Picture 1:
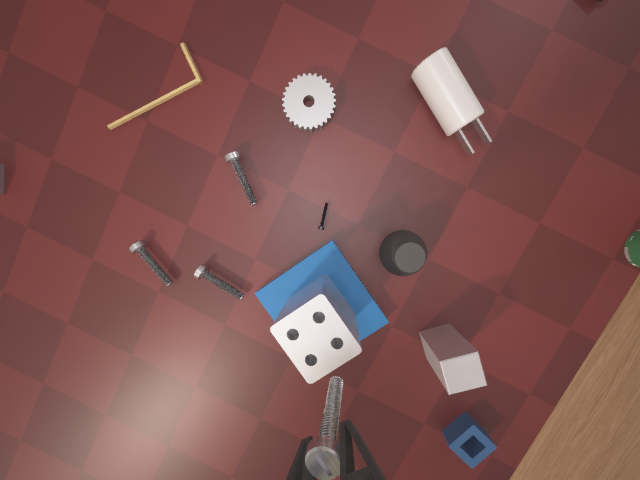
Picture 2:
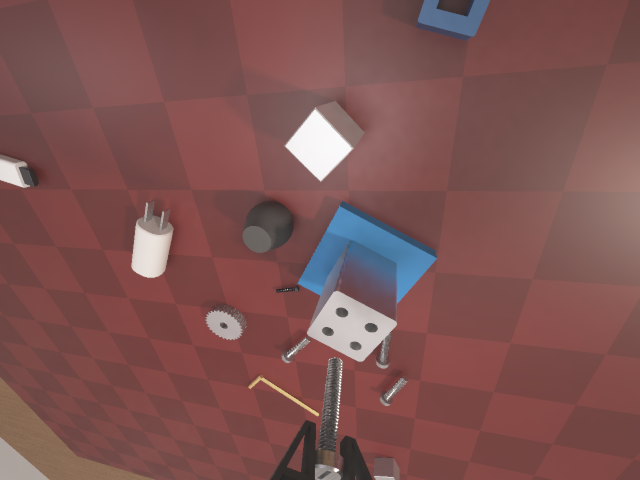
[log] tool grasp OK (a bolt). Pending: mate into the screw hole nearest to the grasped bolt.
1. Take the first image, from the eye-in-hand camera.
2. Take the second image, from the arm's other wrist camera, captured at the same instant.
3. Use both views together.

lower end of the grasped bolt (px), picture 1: [336, 382]
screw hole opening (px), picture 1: [337, 343]
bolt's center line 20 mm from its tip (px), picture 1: [330, 418]
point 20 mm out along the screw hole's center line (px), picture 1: [336, 363]
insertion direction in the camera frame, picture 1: [0.05, -0.09, 0.99]
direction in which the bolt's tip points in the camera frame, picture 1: [0.15, -0.15, 0.98]
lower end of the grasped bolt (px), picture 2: [335, 361]
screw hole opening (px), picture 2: [341, 312]
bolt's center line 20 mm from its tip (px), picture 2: [330, 412]
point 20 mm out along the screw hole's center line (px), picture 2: [333, 343]
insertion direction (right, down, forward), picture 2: [0.23, -0.48, 0.85]
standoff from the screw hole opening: 29.8 mm
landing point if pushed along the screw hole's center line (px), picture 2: [347, 311]
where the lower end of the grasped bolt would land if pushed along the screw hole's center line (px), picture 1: [336, 348]
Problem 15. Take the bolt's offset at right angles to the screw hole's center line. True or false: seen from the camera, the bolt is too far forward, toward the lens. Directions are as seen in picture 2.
True
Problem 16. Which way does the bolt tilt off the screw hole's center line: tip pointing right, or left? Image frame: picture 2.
left
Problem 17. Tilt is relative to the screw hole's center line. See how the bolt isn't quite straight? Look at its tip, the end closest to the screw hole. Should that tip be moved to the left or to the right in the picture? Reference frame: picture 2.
Right
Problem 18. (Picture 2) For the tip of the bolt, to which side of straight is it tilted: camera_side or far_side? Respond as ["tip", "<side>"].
["tip", "camera_side"]
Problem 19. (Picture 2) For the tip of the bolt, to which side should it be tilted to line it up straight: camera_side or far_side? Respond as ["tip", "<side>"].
["tip", "far_side"]
